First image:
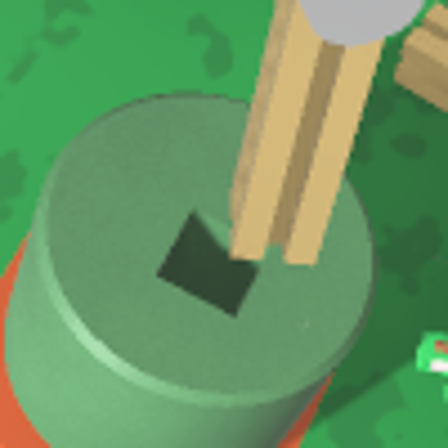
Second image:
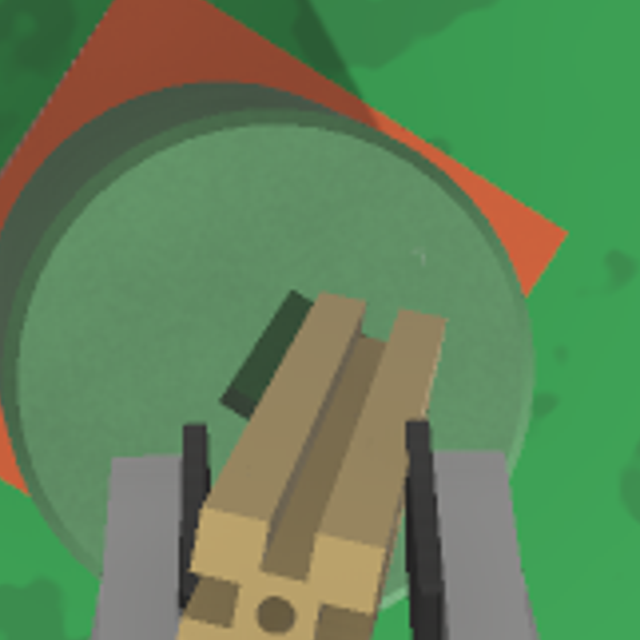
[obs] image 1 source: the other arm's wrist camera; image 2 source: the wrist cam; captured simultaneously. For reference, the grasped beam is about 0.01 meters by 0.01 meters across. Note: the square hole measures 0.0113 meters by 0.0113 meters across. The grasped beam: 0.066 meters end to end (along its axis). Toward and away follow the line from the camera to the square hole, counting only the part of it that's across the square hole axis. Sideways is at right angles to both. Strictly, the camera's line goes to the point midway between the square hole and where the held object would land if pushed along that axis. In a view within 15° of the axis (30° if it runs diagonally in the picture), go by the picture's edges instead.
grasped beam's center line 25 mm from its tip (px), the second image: (343, 439)
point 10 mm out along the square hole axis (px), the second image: (332, 403)
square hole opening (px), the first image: (213, 262)
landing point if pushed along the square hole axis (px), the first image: (244, 279)
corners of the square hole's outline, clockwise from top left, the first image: (192, 207), (270, 249), (235, 317), (155, 275)

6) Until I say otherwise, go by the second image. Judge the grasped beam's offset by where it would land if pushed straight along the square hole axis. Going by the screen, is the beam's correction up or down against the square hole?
The correction is down on the screen.

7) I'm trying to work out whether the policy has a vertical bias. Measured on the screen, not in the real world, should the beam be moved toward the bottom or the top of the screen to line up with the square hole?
Bottom
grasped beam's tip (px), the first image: (271, 230)
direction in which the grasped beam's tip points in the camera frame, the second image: [0.22, -0.12, 0.97]

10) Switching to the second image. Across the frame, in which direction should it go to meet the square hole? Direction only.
left

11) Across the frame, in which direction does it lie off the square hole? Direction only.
right

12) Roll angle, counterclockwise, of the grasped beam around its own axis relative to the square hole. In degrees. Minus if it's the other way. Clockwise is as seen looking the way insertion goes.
22

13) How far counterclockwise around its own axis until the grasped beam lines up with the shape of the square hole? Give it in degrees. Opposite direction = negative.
-22
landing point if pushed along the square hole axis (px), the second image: (340, 337)

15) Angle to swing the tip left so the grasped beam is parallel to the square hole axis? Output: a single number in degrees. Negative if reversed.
15
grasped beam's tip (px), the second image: (371, 366)
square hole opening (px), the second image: (311, 380)
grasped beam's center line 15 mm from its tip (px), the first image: (296, 140)

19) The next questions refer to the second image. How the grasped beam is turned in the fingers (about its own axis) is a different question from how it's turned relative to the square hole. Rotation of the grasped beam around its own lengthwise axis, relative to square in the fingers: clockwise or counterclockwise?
clockwise

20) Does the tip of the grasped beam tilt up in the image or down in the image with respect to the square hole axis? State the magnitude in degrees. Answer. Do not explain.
2 deg up

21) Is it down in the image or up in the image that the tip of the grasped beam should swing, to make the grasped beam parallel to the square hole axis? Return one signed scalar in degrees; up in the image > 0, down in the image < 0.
-2
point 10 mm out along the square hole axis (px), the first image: (233, 225)

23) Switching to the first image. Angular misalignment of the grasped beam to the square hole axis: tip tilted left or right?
right

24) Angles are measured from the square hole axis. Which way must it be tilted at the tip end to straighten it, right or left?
left
